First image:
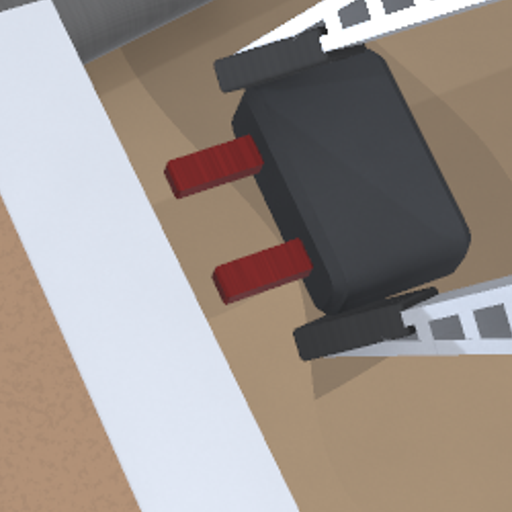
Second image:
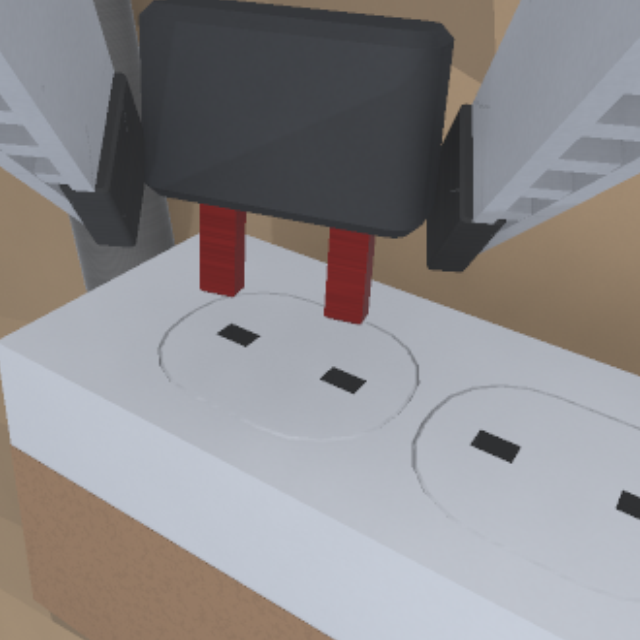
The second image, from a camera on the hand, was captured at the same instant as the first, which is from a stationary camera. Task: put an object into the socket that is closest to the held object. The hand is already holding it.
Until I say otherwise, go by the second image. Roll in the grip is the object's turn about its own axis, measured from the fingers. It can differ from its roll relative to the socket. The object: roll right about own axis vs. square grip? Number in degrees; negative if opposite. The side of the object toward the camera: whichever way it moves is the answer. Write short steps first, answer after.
Across its tip, its midline runs from (205,287) to (364,321)
Square in the fingers, that would run from (196,300) to (367,307)
So it's rolled about 20° left
So: -20

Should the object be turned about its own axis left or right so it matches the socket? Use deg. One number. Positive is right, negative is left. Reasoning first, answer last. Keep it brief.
Across its tip, its midline runs from (205,287) to (364,321)
Matched to the socket, that would run from (215,280) to (357,329)
So it's rolled about 13° right
So: -13

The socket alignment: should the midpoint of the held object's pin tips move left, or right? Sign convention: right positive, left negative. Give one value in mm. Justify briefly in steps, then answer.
Tip at (282,303), socket at (288,356)
Gap along the axis ≈ 11.6 mm
Pushed straight in, it lands at (279,361)
Its miss has a component of 9.0 px left
Scale that way ≈ 5.79 px/mm
Offset = 9.0 / 5.79 = 1.6 mm
So: 1.6

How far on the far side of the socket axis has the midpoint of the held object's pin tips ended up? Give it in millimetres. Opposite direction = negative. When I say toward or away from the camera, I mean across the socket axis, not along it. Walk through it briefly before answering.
The second image: tip at (282,303), socket at (288,356)
The first image: tip at (194,233), socket at (135,261)
Let g be the gap along the axis, d the offset away from the second image's camera, and s the offset to the right in the second image
s ≈ -1.5 mm
In the second image it looks 8.6 mm out along the axis: 0.81 g + 0.58 d = 8.6
In the first image it looks 11.7 mm out along the axis: 0.98 g - 0.21 d - 0.01 s = 11.7
Solving: g = 11.6 mm, d = -1.4 mm
So: -1.4

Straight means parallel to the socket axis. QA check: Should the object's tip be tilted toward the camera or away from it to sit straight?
The tip should be tilted 5° away from the camera.

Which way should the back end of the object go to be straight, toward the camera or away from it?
Toward the camera, by 5°.
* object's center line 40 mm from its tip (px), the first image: (386,168)
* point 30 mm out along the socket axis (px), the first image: (287,211)
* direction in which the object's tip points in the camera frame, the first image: [-0.89, 0.30, -0.35]
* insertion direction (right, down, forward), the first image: [-0.91, 0.30, -0.27]
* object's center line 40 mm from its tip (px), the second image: (294,58)
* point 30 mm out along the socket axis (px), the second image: (298,199)
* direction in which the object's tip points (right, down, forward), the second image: [-0.07, 0.92, 0.38]
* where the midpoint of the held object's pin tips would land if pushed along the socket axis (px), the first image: (134,253)

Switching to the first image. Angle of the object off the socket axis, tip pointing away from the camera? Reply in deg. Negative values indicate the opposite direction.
-5

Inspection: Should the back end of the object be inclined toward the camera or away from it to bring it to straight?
The back end should be inclined 5° toward the camera.
